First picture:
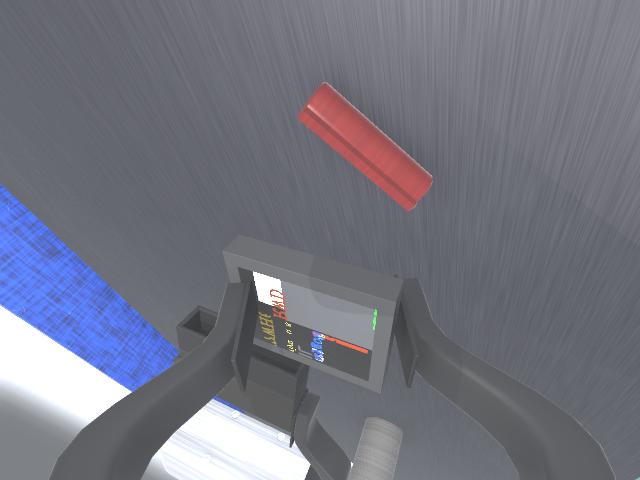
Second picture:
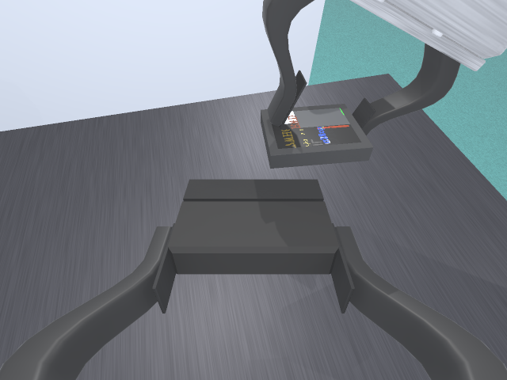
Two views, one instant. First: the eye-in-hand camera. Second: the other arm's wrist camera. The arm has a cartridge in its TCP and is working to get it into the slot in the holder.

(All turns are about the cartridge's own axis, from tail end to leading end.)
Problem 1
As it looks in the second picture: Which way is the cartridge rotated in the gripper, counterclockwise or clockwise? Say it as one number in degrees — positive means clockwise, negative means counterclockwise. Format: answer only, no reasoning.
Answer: -25

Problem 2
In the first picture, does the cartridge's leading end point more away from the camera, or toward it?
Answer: Away

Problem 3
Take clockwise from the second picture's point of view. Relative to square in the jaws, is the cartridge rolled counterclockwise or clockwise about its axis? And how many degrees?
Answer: Counterclockwise, 25 degrees

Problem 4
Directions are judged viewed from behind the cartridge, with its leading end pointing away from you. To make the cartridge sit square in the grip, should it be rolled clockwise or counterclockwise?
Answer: Counterclockwise
